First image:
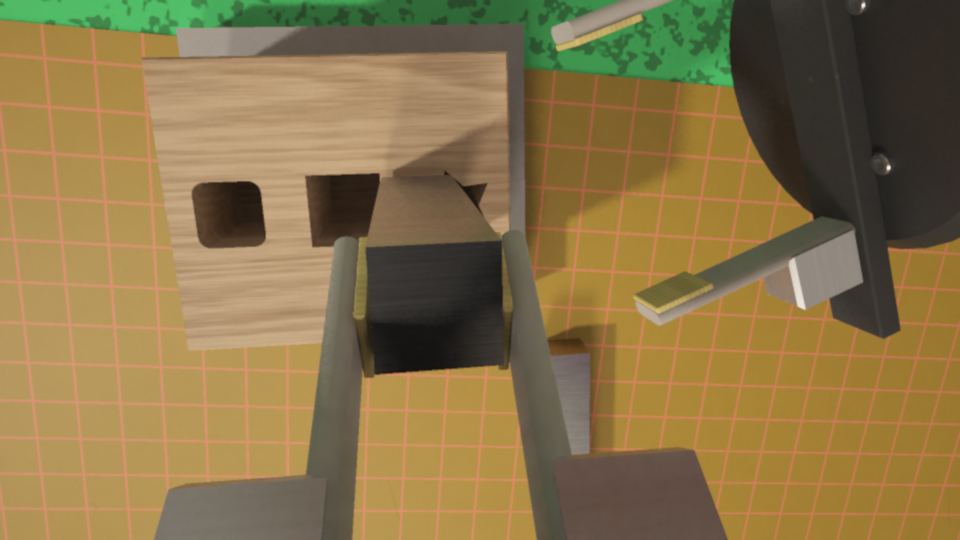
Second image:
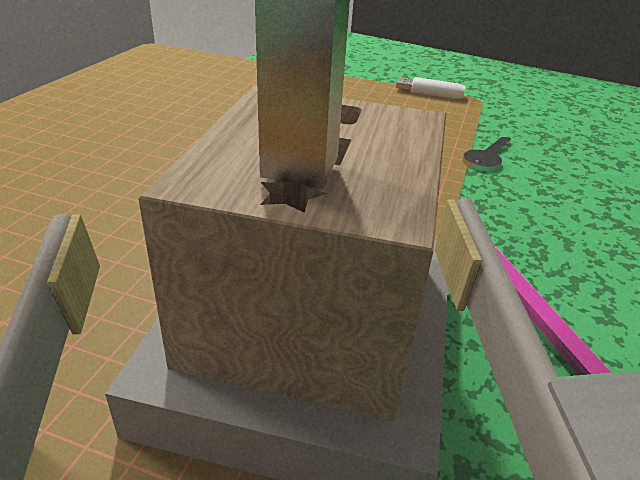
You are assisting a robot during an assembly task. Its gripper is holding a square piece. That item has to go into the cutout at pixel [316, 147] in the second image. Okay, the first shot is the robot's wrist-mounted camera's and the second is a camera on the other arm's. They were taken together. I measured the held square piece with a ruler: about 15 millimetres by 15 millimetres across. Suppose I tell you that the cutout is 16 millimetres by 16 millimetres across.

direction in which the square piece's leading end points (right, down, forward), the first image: [-0.14, -0.26, 0.96]
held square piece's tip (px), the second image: (300, 166)
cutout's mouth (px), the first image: (345, 210)
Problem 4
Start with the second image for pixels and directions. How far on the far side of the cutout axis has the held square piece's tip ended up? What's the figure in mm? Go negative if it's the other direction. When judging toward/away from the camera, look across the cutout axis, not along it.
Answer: -15
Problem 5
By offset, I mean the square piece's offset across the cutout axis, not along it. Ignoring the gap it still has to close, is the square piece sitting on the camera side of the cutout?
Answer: Yes
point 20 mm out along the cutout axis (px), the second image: (320, 71)
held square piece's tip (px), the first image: (417, 210)
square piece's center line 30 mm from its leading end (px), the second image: (303, 36)
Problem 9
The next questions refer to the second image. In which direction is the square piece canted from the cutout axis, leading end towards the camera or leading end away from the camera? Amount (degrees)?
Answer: away, 2°
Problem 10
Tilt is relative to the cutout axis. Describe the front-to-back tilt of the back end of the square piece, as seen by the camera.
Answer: Leaning toward the camera
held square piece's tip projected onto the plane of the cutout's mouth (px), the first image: (418, 208)
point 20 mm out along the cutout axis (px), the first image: (332, 227)
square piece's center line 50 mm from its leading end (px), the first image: (428, 265)
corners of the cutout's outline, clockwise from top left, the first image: (304, 175), (379, 172), (384, 244), (312, 247)
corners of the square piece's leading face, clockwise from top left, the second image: (279, 147), (337, 156), (323, 188), (259, 177)
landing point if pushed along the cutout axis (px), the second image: (300, 174)
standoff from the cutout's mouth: 2 mm
